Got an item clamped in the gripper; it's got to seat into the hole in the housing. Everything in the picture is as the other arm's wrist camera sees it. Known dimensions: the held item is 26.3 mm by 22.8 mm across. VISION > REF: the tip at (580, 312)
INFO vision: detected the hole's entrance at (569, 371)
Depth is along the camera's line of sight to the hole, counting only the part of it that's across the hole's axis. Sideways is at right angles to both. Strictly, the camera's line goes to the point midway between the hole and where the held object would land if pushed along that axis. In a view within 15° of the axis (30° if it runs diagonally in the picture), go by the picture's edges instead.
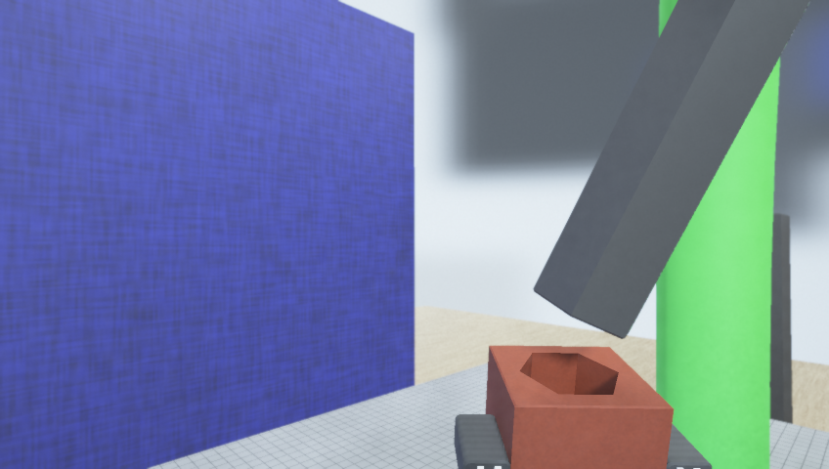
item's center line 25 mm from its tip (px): (628, 220)
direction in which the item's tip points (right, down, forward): [-0.40, 0.90, 0.15]

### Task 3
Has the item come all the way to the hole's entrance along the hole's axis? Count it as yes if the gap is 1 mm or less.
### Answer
no
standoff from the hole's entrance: 18.7 mm
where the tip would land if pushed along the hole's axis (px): (574, 382)

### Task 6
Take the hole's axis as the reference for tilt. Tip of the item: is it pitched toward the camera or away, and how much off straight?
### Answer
Toward, 9°

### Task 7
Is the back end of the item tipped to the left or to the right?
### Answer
right

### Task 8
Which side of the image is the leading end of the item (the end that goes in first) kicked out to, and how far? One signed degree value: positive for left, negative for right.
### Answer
21°

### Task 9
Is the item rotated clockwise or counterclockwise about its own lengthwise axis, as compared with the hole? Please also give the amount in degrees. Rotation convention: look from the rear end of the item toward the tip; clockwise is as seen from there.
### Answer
3° clockwise

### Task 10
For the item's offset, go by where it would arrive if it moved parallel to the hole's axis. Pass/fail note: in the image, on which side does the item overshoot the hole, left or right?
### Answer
Right

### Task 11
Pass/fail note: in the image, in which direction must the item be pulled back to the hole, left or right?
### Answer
Left

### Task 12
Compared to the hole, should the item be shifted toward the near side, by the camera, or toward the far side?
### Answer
Toward the far side, 5.4 mm.
